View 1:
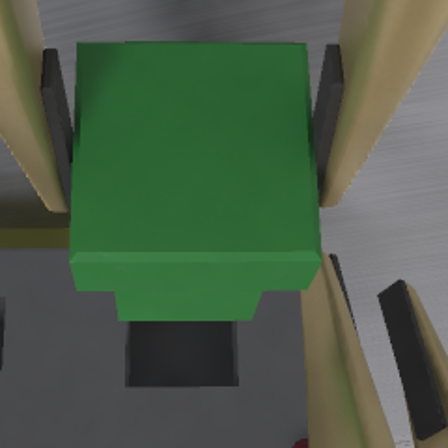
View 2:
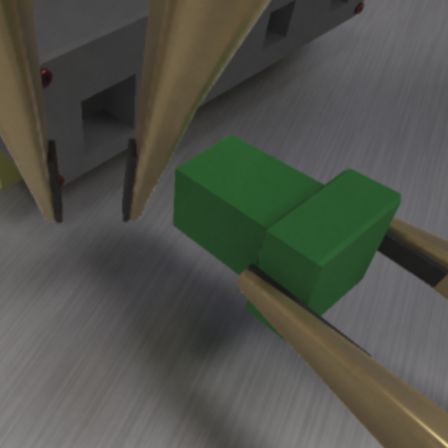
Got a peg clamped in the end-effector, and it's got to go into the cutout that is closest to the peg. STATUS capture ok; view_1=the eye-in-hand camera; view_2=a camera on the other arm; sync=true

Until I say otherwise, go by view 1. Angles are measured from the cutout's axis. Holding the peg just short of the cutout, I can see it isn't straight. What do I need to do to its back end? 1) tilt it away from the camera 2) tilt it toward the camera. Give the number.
1
